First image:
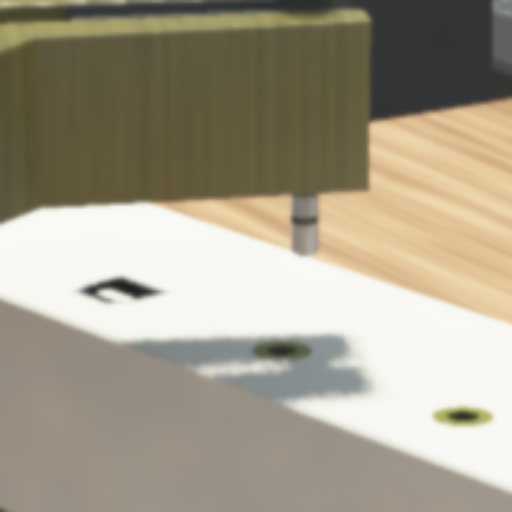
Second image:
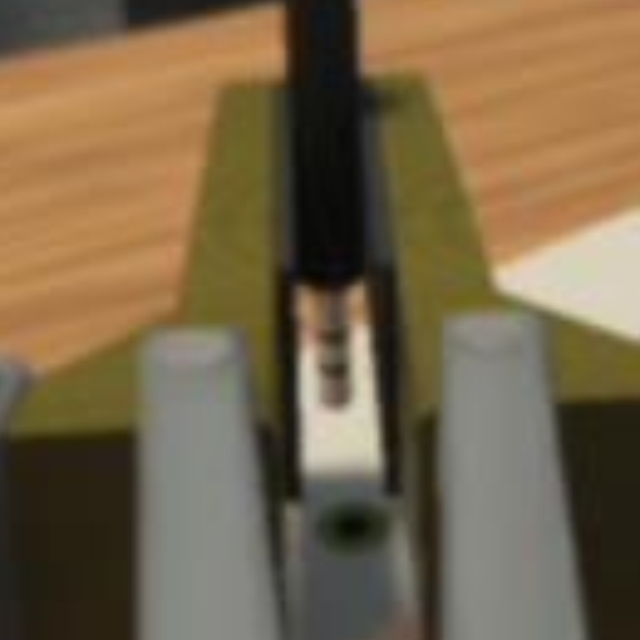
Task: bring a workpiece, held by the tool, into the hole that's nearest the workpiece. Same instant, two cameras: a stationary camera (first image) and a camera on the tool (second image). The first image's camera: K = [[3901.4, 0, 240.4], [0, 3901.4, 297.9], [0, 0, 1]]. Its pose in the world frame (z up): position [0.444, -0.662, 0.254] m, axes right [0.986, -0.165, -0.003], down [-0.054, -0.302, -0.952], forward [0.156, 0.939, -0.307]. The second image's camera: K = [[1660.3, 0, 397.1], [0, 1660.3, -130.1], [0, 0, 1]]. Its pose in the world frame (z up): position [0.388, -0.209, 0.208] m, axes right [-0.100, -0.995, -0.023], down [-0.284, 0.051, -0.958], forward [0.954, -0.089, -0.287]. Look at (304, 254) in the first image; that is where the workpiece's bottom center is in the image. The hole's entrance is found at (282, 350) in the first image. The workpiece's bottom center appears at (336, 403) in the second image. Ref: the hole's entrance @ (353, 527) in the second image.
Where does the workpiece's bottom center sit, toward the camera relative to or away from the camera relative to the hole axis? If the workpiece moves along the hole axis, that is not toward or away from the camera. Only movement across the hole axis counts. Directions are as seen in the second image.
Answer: away
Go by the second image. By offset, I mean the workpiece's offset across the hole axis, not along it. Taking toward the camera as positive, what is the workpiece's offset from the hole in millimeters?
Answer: -2.9 mm
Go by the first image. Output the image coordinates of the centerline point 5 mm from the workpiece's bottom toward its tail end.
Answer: (304, 215)
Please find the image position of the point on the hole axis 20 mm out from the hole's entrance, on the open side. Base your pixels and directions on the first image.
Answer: (282, 194)
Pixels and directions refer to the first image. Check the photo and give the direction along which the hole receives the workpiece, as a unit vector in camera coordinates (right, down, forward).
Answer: [0.00, 0.95, 0.31]
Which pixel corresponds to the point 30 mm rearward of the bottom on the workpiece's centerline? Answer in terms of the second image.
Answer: (324, 118)
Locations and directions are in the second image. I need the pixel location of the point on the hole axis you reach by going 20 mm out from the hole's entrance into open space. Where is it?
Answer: (346, 345)
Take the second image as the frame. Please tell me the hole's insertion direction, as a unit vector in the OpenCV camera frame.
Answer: [0.02, 0.96, 0.29]
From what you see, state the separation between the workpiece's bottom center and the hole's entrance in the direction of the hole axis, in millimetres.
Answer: 11.9 mm
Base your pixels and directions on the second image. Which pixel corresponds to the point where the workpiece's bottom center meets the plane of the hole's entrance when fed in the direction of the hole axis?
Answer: (340, 508)
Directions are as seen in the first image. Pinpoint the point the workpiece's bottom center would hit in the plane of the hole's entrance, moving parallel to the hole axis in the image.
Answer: (304, 346)
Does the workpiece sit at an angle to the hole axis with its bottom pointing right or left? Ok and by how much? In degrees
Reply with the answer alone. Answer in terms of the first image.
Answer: 0.0°
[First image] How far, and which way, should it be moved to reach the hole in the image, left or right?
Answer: 2.7 mm left
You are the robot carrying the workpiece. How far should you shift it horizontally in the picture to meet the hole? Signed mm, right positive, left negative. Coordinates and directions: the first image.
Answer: -2.7 mm
